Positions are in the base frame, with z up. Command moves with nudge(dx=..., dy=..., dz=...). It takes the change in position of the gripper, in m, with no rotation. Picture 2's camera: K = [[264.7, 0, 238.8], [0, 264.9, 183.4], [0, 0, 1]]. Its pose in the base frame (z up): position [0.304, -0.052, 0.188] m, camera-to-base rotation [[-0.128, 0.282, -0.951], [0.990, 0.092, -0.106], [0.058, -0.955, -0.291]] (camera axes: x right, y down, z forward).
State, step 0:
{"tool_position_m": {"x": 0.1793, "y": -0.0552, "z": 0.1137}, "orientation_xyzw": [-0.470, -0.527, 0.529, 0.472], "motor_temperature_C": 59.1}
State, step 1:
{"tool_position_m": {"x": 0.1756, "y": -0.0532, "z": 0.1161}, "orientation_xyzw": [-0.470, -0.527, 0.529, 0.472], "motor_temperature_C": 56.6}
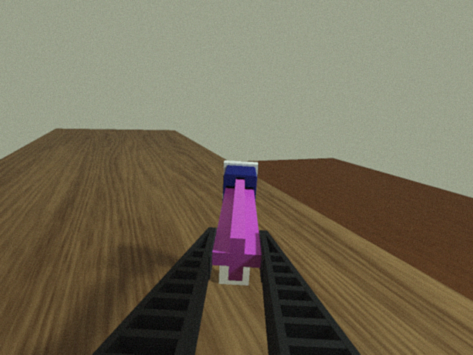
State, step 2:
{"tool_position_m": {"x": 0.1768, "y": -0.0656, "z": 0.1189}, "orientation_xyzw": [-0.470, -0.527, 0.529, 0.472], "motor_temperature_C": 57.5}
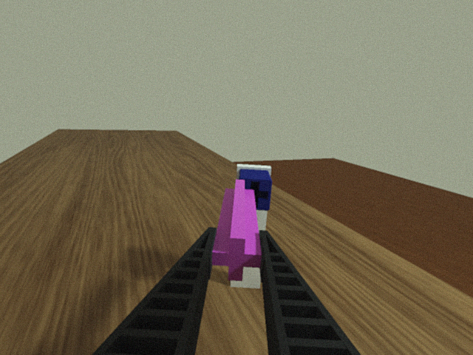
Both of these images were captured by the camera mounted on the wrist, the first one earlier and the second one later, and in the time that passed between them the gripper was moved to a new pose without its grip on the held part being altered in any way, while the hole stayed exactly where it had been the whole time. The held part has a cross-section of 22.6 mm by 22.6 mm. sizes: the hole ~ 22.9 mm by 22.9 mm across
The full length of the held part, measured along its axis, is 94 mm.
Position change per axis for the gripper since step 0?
{"x": -0.0025, "y": -0.0104, "z": 0.0052}
